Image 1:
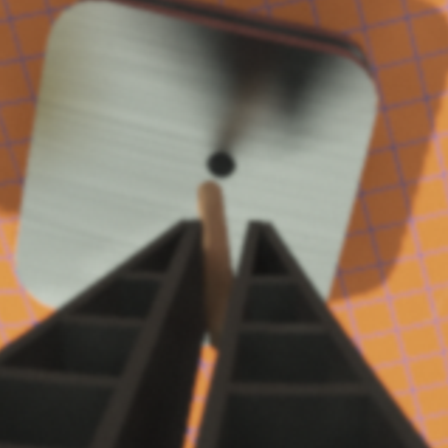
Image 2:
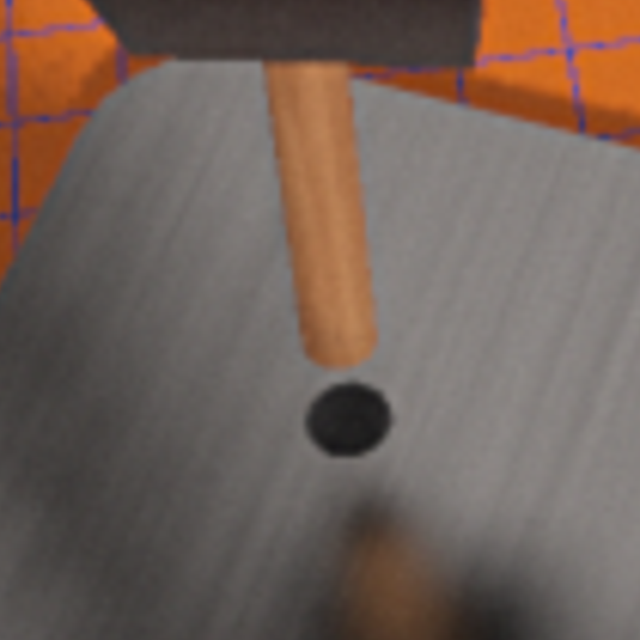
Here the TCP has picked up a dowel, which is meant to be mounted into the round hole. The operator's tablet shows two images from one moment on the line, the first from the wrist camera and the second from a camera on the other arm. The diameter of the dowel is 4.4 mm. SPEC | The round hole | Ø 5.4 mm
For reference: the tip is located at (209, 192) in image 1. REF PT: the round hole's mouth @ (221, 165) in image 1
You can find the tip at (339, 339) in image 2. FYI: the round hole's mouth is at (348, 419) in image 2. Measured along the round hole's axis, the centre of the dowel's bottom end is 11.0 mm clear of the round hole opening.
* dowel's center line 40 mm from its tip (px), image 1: (221, 309)
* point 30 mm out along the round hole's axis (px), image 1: (201, 238)
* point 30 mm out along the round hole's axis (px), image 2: (295, 136)
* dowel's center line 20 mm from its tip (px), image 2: (309, 96)
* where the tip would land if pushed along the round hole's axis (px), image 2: (356, 432)
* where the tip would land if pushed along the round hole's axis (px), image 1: (216, 168)
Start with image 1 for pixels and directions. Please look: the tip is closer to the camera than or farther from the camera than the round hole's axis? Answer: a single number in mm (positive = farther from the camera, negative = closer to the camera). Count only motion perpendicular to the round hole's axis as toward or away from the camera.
0.8
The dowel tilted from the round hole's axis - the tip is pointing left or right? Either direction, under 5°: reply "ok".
left
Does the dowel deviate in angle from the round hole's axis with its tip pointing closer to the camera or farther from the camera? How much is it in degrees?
farther, 2°
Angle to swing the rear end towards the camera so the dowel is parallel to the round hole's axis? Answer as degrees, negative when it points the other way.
-2
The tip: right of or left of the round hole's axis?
left
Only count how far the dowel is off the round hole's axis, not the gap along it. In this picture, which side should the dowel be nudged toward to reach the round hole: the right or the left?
It should be nudged toward the right.
